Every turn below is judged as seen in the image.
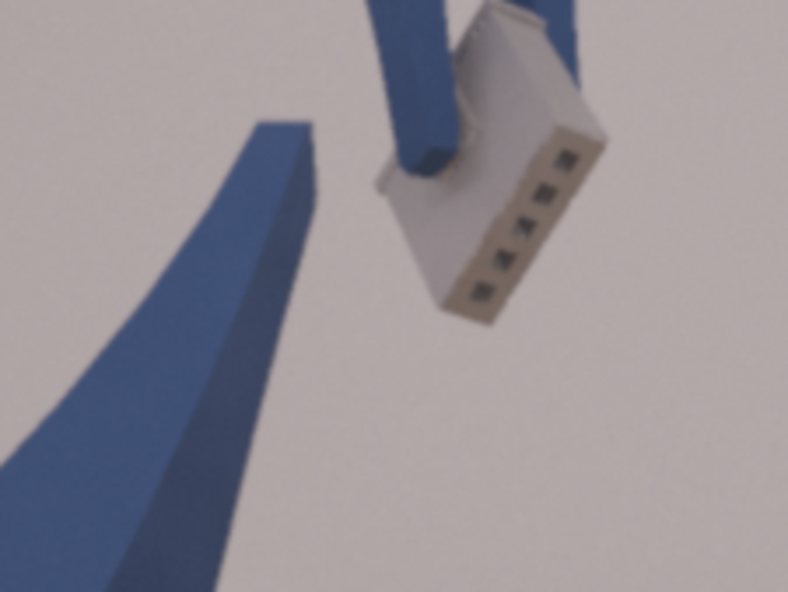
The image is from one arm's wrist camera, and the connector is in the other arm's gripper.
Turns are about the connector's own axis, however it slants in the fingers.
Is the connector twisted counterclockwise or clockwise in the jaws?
clockwise
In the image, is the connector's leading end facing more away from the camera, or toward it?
toward
